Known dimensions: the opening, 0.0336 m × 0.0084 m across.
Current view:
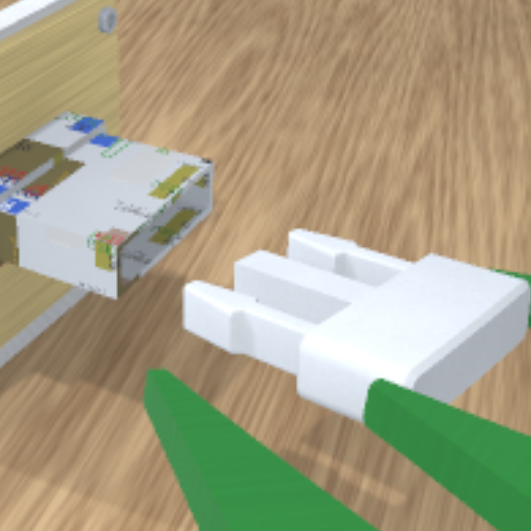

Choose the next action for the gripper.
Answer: Swing the held buckle's tail end 2° up in the image and 16° farther from the camera, pivoting on its leading end. Turn it 5° counterclockwise, as seen from its tail end. Move the held buckle 4.7 mm up in the image and 9.9 mm farther from the camera. Then slide it straight in.
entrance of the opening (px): (168, 226)
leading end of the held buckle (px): (245, 277)
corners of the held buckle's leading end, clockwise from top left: (183, 285), (299, 227), (298, 269), (184, 330)
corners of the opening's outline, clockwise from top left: (120, 248), (210, 169), (209, 207), (120, 289)
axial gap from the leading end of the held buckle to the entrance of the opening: 21.1 mm
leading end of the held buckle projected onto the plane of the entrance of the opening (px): (138, 245)
